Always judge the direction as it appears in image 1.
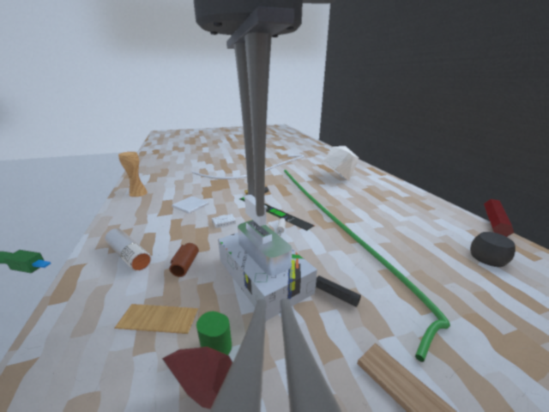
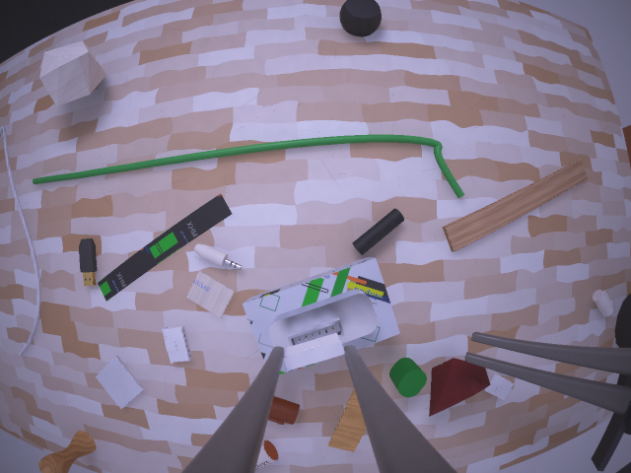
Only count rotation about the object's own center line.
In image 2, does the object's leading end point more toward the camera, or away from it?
Away
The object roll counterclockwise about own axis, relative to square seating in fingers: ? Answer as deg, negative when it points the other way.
16.5
